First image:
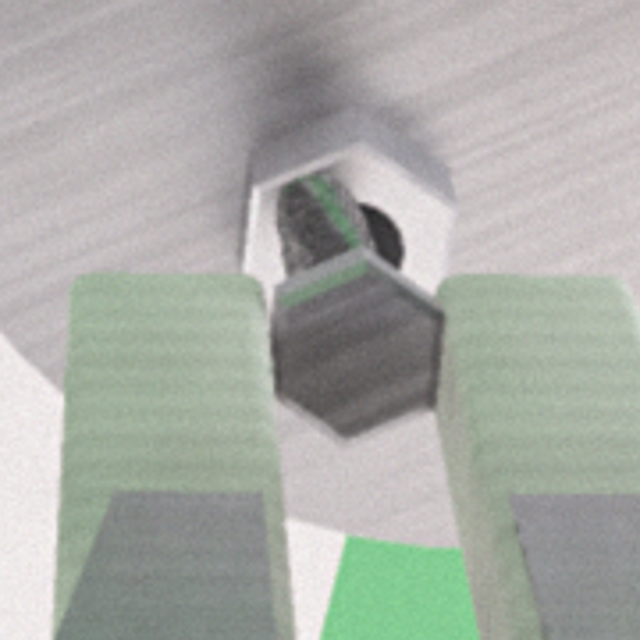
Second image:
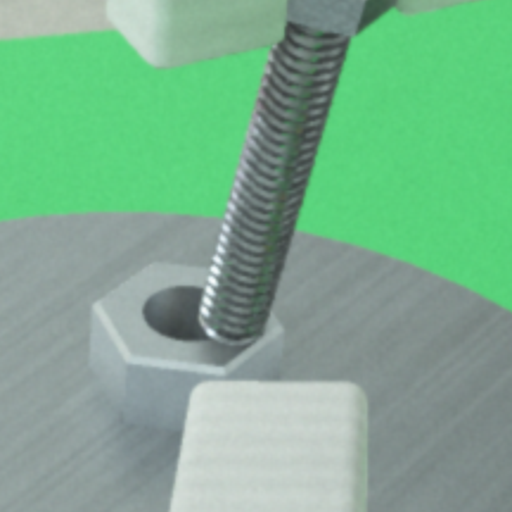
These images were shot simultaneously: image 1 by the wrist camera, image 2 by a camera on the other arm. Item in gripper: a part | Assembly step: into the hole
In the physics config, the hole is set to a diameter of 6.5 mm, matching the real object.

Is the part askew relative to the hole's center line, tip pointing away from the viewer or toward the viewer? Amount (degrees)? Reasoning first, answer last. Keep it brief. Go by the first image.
If it were straight, the part would be seen about 24° from end-on
It's seen about 11° from end-on
Its rear end leans 24 - 11 = 13° toward the viewer, so its tip points away from the viewer
So: Away, 13 degrees
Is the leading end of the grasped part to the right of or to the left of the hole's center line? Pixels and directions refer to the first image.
Left
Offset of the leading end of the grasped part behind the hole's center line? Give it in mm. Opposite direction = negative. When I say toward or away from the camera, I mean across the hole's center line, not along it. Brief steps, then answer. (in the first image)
The first image: tip at (316, 214), hole at (348, 252)
The second image: tip at (231, 320), hole at (188, 313)
Let g be the gap along the axis, d the offset away from the first image's camera, and s the offset to the right in the first image
s ≈ -1.5 mm
In the first image it looks -2.4 mm out along the axis: 0.42 g + 0.91 d + 0.01 s = -2.4
In the second image it looks -0.3 mm out along the axis: 0.8 g + 0.47 d - 0.38 s = -0.3
Solving: g = 0.6 mm, d = -2.9 mm
So: -2.9
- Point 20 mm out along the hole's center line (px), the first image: (374, 413)
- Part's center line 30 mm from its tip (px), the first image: (349, 330)
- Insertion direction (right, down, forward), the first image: [0.02, -0.37, 0.93]
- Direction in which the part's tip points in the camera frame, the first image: [0.03, -0.14, 0.99]
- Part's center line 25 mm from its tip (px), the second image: (303, 66)
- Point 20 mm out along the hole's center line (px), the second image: (206, 73)
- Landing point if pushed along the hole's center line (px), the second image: (230, 328)
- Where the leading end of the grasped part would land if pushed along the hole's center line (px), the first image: (316, 209)
